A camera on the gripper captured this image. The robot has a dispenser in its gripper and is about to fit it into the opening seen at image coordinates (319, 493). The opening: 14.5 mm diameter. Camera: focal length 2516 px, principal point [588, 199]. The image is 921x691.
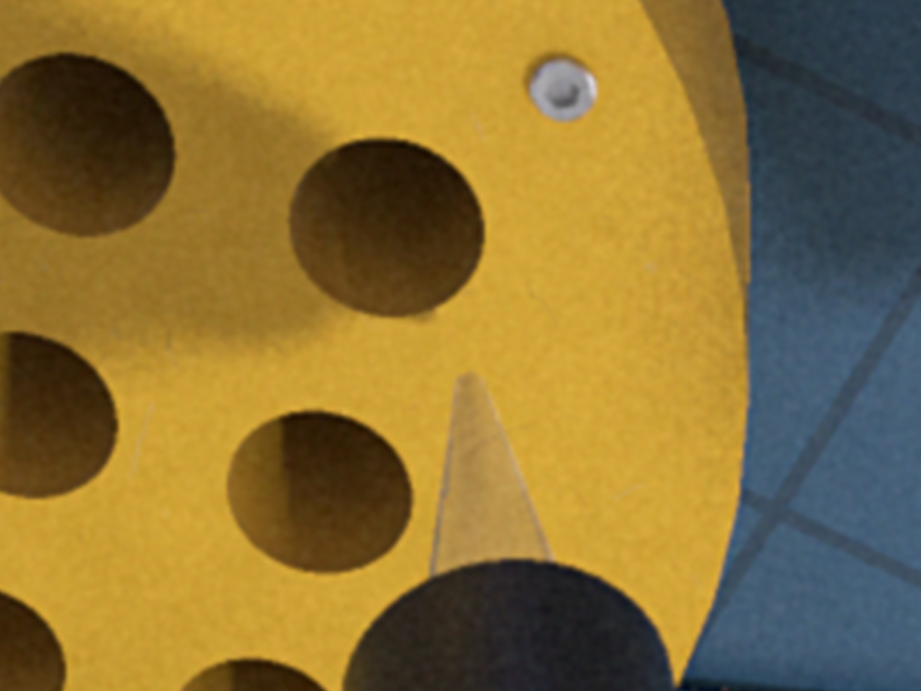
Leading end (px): [469, 385]
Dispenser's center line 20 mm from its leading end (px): [488, 540]
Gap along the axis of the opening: 8.6 mm
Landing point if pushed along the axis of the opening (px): [482, 331]
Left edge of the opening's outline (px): [228, 468]
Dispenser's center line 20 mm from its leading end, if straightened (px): [436, 531]
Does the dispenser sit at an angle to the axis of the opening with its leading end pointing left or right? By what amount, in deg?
10° left
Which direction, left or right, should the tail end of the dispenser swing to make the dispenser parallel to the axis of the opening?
Left
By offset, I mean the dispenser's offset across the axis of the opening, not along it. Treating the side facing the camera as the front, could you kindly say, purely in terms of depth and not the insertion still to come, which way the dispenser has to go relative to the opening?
Toward the back
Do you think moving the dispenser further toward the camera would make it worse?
Yes
